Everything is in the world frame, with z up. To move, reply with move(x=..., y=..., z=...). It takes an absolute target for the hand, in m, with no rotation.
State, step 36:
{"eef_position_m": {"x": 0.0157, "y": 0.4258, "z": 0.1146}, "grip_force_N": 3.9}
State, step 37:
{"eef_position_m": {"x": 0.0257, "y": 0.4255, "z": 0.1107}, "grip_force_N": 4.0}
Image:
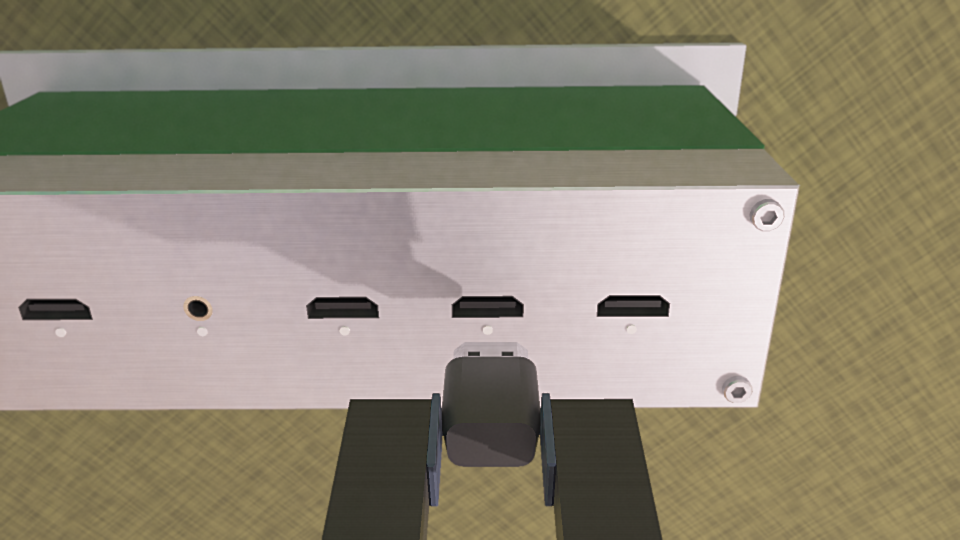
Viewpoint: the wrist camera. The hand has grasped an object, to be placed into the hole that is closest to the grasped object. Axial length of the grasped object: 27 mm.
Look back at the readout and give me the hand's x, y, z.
{"x": 0.0257, "y": 0.4255, "z": 0.1107}
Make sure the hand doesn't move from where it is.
move(x=0.0257, y=0.4255, z=0.1107)
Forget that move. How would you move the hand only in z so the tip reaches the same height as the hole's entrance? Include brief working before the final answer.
Now at {"x": 0.0257, "y": 0.4255, "z": 0.1107}
Move by {"x": 0.0000, "y": 0.0000, "z": -0.0114}
x: 0.0257 + 0.0000 = 0.0257
y: 0.4255 + 0.0000 = 0.4255
z: 0.1107 - 0.0114 = 0.0993
Answer: move(x=0.0257, y=0.4255, z=0.0993)
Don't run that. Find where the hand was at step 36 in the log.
{"x": 0.0157, "y": 0.4258, "z": 0.1146}
